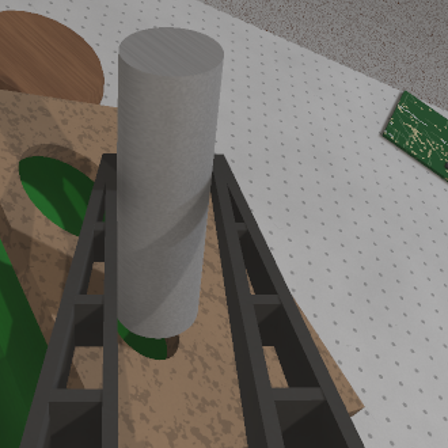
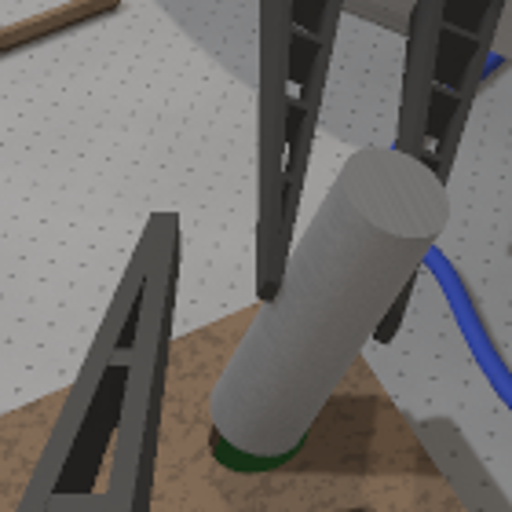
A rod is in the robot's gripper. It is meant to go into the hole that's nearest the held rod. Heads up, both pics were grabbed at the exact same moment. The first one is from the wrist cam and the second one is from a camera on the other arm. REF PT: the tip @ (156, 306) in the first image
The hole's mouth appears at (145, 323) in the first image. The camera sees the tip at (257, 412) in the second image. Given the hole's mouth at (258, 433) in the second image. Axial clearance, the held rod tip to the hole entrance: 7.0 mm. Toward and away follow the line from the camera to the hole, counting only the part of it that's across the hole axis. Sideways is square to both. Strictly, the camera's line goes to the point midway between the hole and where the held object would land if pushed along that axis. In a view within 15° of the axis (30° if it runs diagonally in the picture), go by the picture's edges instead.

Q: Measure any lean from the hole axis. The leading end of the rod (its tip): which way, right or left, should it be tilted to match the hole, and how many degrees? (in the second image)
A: Right, 29°
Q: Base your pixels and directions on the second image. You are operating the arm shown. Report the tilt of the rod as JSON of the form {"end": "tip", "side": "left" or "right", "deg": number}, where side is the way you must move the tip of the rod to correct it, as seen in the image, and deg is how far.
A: {"end": "tip", "side": "right", "deg": 29}
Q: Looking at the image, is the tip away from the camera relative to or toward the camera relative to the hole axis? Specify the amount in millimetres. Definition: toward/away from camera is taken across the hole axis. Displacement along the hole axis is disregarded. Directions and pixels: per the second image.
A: 0.5 mm toward
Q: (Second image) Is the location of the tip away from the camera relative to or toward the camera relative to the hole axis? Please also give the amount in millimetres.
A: 0.5 mm toward
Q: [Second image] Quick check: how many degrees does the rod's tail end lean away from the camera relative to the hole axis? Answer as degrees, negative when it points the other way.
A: -15
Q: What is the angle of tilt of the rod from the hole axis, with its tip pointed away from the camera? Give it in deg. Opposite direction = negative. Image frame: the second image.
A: 15
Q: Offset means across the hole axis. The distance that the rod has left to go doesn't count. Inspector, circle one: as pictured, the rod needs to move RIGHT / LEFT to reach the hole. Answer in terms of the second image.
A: Left
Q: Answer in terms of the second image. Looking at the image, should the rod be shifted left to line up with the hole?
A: Yes
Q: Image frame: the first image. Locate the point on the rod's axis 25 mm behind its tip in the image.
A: (160, 234)
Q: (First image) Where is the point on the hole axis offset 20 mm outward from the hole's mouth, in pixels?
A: (189, 278)
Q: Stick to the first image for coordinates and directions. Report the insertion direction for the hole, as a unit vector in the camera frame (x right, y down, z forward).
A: [-0.56, 0.67, 0.48]
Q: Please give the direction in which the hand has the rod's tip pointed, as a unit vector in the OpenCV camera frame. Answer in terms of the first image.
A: [-0.04, 0.82, 0.57]
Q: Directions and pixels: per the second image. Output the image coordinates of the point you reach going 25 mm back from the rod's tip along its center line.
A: (298, 347)
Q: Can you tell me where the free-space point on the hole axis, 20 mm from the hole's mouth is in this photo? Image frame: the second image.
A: (239, 372)
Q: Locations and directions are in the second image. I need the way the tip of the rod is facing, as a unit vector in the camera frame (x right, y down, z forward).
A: [-0.40, 0.63, 0.66]
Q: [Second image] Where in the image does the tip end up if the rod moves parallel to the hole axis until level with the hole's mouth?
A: (264, 433)
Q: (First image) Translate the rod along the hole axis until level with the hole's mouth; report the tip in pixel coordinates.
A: (141, 321)
